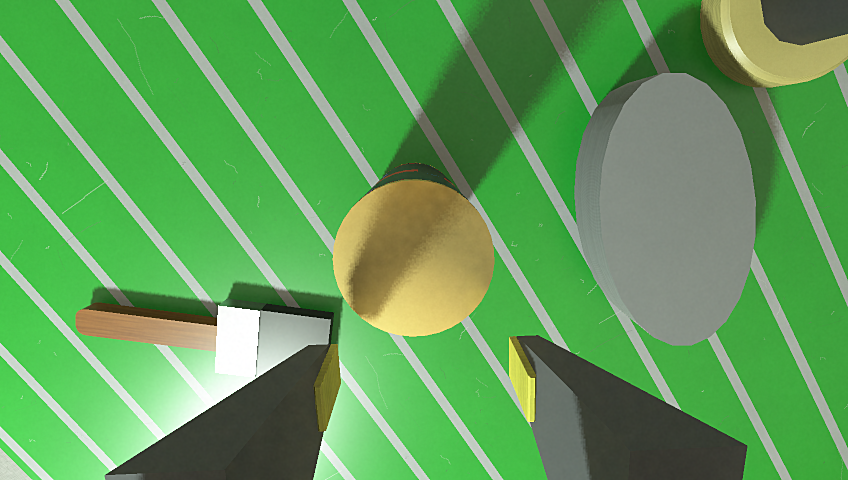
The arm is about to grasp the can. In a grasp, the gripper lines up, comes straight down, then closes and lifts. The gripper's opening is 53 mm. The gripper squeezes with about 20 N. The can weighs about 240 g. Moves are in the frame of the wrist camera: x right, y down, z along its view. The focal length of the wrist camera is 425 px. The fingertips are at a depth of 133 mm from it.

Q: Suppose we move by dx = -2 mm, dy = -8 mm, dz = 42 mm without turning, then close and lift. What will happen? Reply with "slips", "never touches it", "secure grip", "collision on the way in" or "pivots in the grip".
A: slips
